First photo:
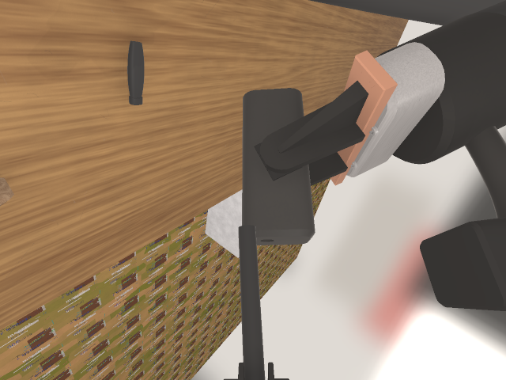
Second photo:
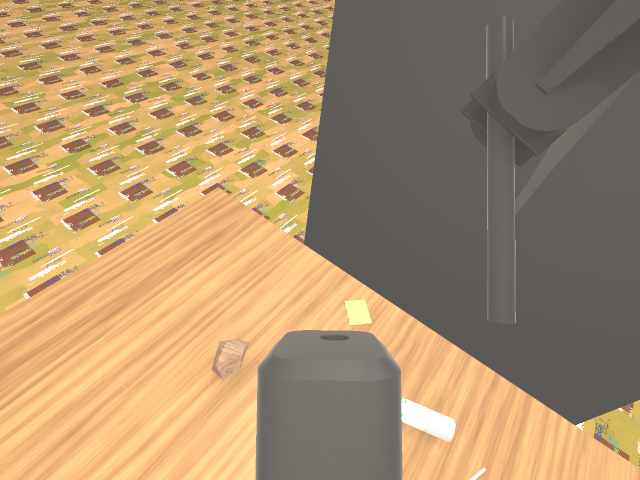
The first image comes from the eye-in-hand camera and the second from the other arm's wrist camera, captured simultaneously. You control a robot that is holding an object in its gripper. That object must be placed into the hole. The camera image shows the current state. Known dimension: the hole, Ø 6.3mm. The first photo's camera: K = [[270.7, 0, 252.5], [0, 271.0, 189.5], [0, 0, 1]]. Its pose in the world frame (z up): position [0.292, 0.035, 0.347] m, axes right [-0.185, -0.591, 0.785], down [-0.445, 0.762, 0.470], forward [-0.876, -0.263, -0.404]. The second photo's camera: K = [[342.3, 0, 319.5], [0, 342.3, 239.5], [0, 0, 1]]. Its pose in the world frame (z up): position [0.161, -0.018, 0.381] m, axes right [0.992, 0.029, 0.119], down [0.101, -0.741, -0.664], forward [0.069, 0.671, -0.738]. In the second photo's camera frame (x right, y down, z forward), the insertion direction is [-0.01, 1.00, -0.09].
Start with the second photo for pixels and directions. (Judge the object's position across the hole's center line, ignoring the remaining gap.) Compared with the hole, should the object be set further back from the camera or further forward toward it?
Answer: Further forward
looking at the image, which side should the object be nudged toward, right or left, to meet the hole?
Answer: left
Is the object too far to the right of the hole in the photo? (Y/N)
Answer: Y
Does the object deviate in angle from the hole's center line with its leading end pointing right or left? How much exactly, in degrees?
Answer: left, 1°
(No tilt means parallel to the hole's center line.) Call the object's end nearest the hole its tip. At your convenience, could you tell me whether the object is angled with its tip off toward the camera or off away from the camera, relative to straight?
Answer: Away
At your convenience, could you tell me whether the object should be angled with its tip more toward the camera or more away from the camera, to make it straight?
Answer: Toward
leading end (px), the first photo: [246, 227]
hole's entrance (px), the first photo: [267, 240]
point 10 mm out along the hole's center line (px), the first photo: [267, 263]
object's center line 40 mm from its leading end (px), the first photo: [254, 372]
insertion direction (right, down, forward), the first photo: [-0.01, -0.93, 0.37]
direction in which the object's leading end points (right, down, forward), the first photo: [-0.06, -0.92, 0.39]
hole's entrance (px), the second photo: [334, 337]
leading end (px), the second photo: [501, 321]
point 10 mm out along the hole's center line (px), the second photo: [334, 290]
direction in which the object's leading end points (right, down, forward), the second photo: [-0.02, 1.00, -0.04]
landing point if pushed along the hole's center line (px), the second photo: [502, 334]
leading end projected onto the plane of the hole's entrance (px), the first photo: [246, 218]
